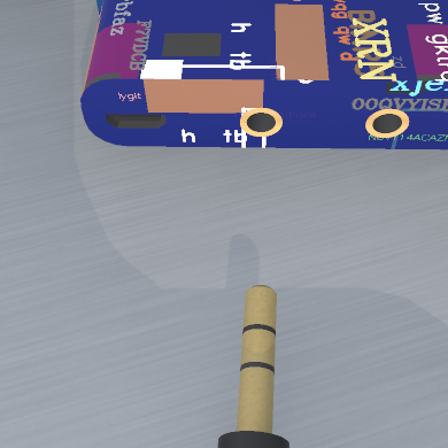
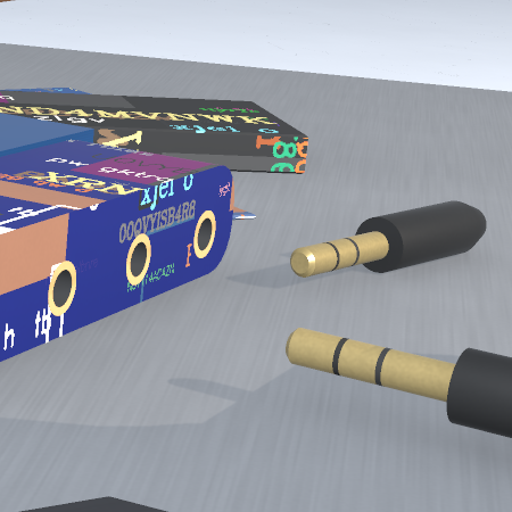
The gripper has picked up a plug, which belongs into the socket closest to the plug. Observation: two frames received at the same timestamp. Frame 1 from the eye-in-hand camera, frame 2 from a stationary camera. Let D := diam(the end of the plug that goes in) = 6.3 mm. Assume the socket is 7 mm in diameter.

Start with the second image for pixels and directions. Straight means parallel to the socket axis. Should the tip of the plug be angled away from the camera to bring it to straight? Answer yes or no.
no
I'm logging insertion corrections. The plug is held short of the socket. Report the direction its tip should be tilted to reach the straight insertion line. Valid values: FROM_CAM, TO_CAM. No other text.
TO_CAM
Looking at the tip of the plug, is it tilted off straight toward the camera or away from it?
Away
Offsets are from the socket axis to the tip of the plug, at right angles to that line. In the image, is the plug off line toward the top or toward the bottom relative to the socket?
Toward the bottom
